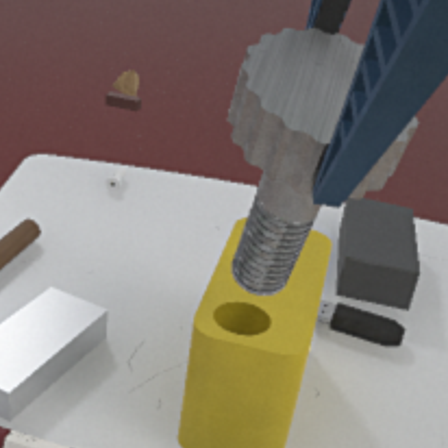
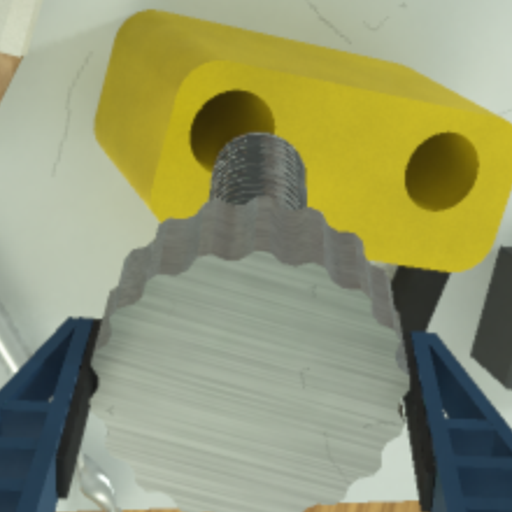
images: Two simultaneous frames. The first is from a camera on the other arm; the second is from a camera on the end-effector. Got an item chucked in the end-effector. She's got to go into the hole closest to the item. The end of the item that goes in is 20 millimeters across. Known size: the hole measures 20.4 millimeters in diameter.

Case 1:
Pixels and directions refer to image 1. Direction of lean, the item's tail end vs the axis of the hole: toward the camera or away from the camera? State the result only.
toward
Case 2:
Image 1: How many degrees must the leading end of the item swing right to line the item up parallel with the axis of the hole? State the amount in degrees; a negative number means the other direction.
+7
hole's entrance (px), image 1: (242, 318)
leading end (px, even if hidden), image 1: (259, 273)
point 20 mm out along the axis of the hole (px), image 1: (250, 268)
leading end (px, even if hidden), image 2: (259, 173)
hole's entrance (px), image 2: (232, 133)
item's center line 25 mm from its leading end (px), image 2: (256, 224)
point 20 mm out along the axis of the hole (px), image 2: (264, 161)
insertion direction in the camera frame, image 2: [-0.36, -0.31, 0.88]
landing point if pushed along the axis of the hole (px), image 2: (229, 146)
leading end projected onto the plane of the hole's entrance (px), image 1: (250, 320)
